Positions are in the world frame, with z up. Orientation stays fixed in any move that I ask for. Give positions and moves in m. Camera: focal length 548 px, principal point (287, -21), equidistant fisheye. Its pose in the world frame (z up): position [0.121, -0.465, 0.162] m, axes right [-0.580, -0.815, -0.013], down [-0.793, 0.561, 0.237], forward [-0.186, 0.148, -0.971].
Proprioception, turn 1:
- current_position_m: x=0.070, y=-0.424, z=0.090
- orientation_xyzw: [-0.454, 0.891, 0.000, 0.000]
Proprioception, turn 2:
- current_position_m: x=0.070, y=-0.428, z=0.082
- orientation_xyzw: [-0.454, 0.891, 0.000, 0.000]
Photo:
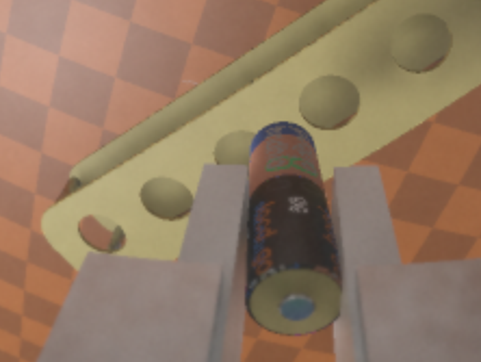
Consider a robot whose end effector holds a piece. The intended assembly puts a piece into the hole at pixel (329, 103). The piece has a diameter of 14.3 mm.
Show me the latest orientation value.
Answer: [-0.454, 0.891, 0.000, 0.000]

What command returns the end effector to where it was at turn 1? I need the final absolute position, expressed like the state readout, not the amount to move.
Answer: x=0.070, y=-0.424, z=0.090

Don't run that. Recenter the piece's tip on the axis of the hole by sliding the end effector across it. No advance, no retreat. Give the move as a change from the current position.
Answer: x=-0.009, y=-0.008, z=0.000
